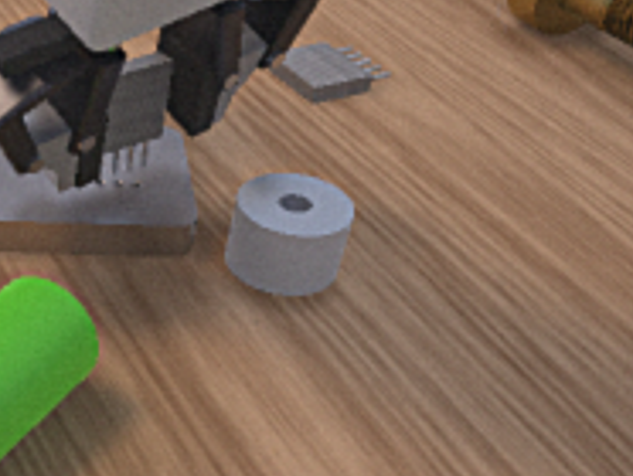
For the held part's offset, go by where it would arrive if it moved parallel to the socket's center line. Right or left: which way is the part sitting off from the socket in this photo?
right

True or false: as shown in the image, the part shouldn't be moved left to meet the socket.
False

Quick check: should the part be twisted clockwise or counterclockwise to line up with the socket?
clockwise

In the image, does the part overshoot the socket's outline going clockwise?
No.
